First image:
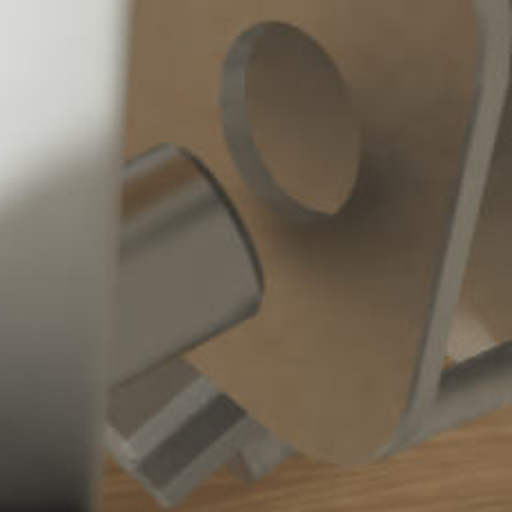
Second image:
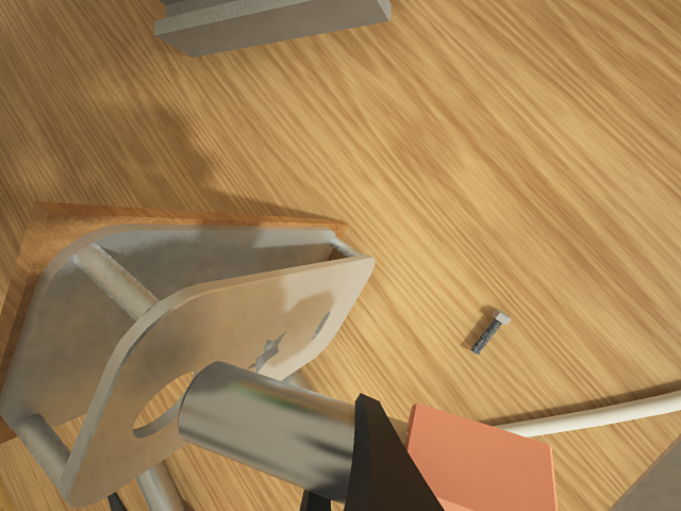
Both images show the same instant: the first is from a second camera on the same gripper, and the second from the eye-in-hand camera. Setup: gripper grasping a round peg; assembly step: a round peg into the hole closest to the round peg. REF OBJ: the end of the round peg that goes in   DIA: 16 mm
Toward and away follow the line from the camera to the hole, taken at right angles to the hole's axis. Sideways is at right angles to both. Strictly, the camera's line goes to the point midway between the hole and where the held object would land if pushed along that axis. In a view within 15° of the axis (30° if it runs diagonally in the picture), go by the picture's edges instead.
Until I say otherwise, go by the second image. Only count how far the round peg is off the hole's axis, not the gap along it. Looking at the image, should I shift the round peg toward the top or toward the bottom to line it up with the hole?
Shift it toward the bottom of the image.
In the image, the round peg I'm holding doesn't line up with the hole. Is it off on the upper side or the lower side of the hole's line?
upper
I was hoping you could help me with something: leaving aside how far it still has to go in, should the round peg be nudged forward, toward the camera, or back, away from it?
back
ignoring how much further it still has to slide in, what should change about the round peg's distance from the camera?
make it farther
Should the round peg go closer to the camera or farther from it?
Farther
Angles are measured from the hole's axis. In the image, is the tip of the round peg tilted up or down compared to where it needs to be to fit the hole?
down
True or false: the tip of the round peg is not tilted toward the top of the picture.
True
